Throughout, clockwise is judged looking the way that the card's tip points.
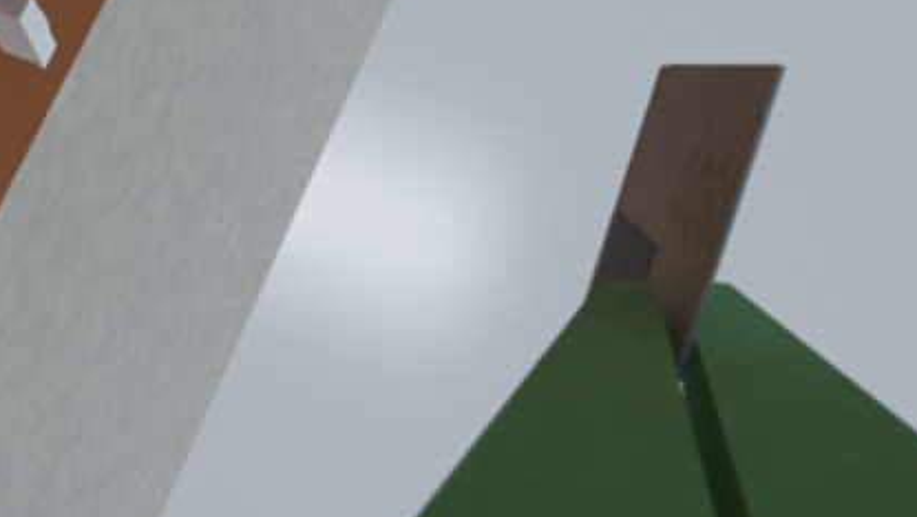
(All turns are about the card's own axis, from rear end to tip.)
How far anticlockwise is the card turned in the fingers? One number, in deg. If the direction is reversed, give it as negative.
-15
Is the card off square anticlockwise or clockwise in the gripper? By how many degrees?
Clockwise, 15 degrees
